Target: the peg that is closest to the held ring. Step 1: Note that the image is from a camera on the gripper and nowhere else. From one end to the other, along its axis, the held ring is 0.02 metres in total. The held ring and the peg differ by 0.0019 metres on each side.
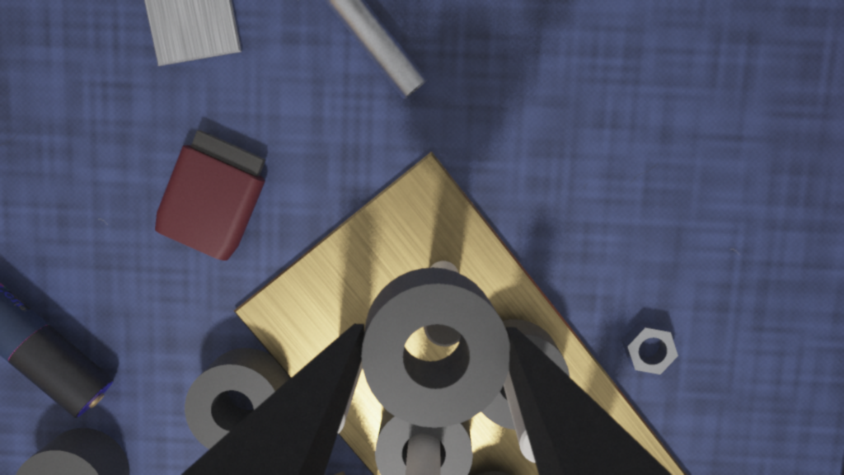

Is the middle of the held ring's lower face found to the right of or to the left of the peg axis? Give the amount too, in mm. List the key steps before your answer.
Leading end at [431, 332], peg at [444, 326]
Gap along the axis ≈ 6.1 mm
Pushed straight on, it lands at [431, 325]
Its miss has a component of 13.4 px to the left
Scale that way ≈ 3.75 px/mm
Offset = 13.4 / 3.75 = 3.6 mm
Answer: left, 3.6 mm

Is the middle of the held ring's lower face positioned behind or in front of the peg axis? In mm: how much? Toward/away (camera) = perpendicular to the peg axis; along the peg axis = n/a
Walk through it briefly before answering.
Leading end at [431, 332], peg at [444, 326]
Gap along the axis ≈ 6.1 mm
Pushed straight on, it lands at [431, 325]
Its miss has a component of 1.0 px toward the viewer
Scale that way ≈ 3.64 px/mm
Offset = 1.0 / 3.64 = 0.3 mm
Answer: in front, 0.3 mm

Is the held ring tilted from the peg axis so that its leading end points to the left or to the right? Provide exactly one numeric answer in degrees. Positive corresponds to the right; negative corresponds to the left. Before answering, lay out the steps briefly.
Leading end at [431, 332]
10 mm back along its center line: [433, 344]
If it were straight, that would be at [430, 343]
The difference has a component of 2.9 px to the right
At about 4.12 px/mm, that's 2.9 / 4.12 = 0.7 mm
Its rear end leans asin(0.7 / 10) = 4° that way, so its leading end points to the left
Answer: -4

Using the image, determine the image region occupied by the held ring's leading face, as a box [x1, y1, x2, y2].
[364, 267, 497, 395]

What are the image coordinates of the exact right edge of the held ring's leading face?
[497, 331]

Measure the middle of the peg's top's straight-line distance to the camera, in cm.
18.1 cm

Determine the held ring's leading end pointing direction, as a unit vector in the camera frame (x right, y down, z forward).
[-0.05, -0.15, 0.99]

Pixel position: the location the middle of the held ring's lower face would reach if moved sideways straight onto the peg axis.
[445, 333]
